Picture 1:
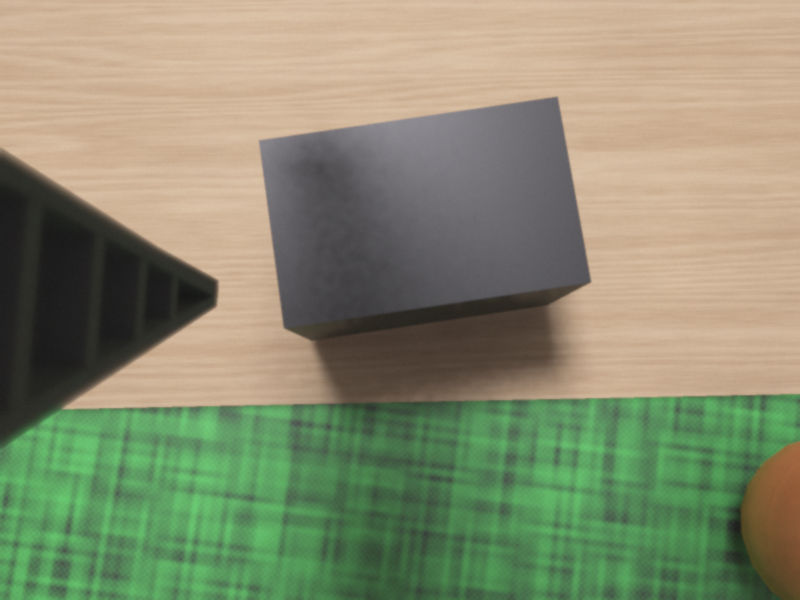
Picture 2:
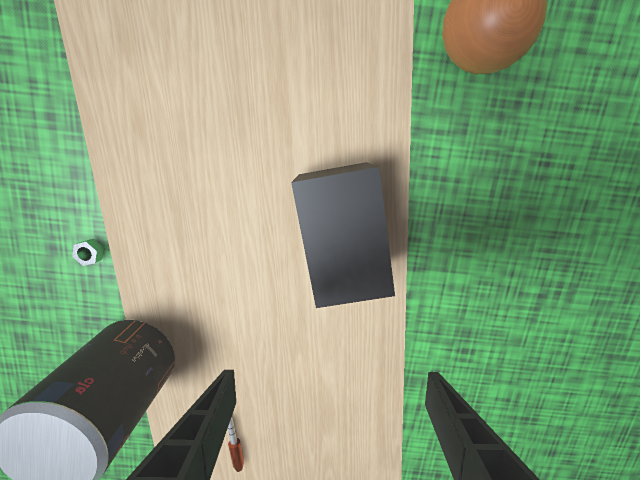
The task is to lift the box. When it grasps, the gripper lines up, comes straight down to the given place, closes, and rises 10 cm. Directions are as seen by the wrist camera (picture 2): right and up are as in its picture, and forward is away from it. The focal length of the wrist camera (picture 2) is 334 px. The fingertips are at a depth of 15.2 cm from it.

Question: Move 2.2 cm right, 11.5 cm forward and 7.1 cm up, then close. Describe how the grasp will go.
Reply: It's held firmly, and lifts cleanly.

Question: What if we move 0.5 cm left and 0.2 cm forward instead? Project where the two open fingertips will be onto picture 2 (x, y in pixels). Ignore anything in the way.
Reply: (224, 384) and (413, 386)

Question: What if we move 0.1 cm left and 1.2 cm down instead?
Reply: (232, 412) and (423, 415)
